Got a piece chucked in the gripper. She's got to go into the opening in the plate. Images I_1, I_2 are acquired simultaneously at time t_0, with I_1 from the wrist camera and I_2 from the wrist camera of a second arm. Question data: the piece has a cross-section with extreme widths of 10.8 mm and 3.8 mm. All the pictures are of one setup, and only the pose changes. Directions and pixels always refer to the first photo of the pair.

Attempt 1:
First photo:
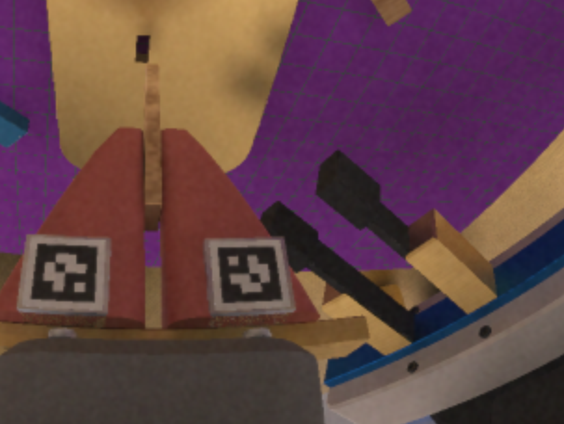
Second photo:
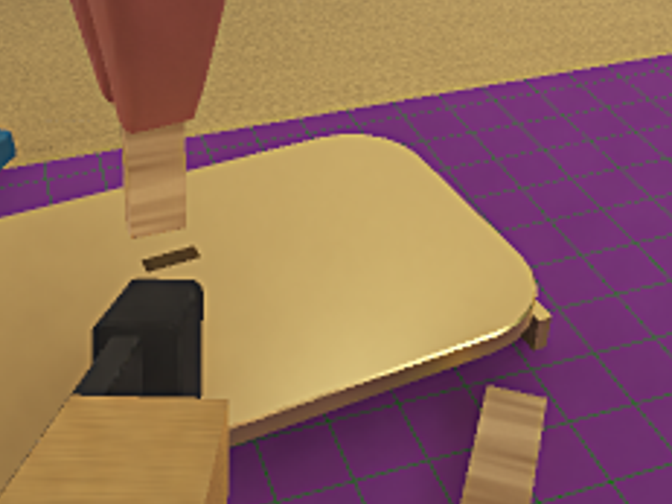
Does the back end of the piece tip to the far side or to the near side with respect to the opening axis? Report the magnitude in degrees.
near side, 5°
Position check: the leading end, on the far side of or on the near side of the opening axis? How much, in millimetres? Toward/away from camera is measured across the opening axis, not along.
far side, 3.1 mm
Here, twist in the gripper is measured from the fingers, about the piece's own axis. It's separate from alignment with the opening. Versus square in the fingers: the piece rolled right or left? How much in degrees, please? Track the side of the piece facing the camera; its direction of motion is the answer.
0°
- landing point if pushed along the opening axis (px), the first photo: (150, 56)

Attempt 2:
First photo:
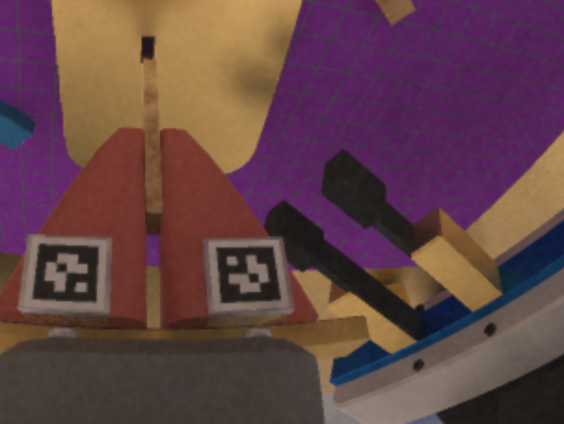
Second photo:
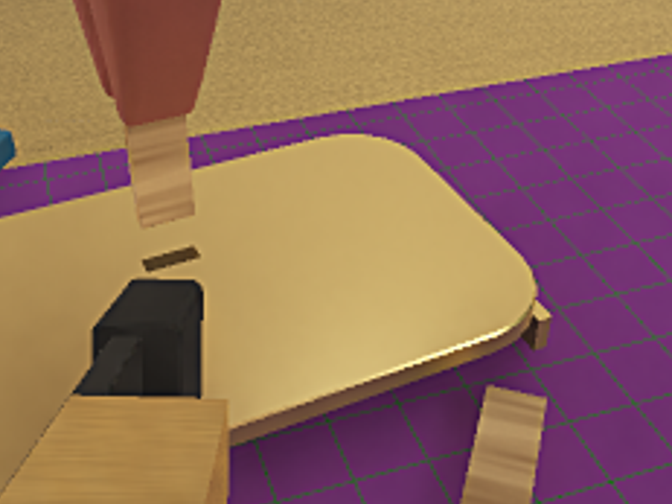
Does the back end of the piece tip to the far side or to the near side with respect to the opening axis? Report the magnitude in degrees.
0°
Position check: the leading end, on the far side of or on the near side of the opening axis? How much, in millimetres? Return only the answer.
0.0 mm
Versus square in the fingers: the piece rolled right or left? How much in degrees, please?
0°
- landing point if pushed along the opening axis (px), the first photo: (147, 50)

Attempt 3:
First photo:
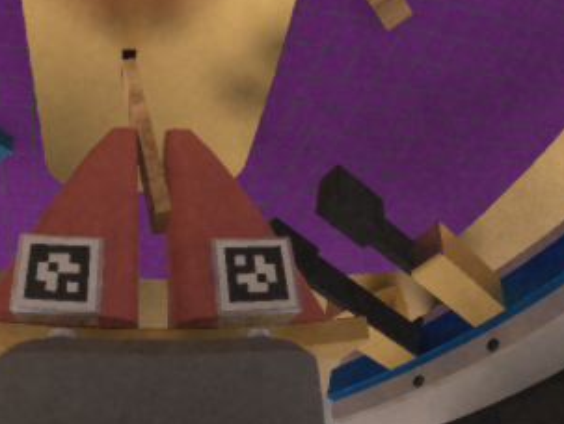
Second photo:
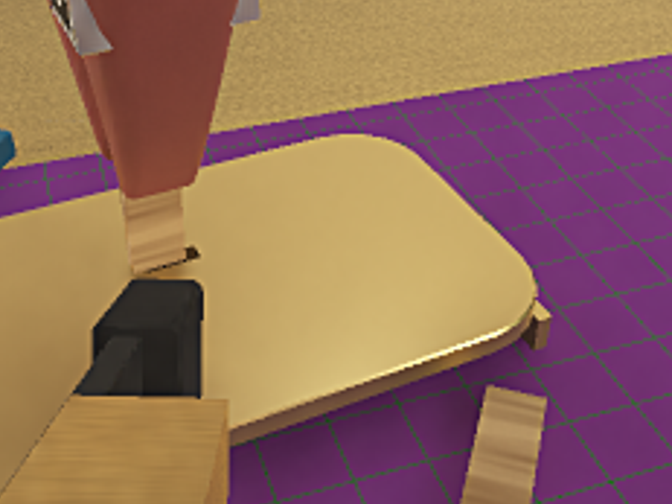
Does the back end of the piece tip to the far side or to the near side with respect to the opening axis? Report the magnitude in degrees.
far side, 1°
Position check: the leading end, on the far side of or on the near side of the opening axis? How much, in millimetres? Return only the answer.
far side, 2.8 mm
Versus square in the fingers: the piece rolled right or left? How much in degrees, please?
0°
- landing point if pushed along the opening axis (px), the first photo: (128, 71)
